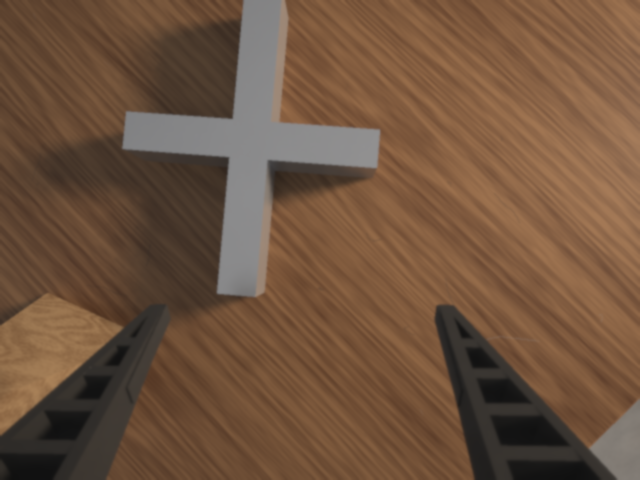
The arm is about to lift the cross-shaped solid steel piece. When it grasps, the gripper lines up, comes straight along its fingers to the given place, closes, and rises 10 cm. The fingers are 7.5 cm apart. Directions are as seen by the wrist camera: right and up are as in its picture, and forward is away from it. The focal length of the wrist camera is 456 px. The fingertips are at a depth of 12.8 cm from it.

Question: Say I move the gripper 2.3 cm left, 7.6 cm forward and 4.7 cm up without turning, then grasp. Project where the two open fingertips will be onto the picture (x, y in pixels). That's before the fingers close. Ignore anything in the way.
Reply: [174, 181] and [341, 180]

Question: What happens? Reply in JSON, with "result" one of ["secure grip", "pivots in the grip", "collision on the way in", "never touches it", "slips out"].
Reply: {"result": "secure grip"}
